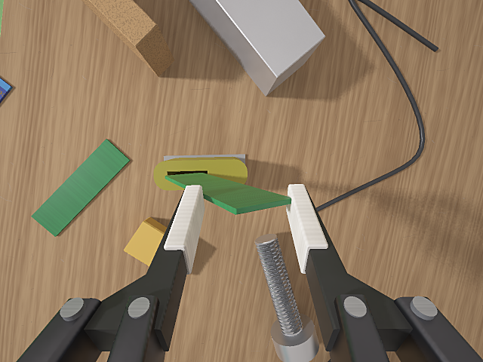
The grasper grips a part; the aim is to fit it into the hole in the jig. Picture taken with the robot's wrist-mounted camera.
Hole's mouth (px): [187, 174]
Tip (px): [184, 175]
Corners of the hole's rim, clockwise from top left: [167, 171], [207, 170], [207, 177], [167, 178]
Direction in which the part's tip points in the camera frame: [-0.53, -0.14, 0.84]
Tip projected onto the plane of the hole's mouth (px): [185, 174]
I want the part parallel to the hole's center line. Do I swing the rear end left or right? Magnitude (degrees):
Left, 28 degrees
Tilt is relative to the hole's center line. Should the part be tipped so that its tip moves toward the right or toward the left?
Its tip should move toward the right.
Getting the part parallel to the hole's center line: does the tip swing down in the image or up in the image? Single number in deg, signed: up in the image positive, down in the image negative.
-1
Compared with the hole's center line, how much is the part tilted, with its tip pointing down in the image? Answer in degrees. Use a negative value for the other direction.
-1
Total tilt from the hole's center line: 28 degrees
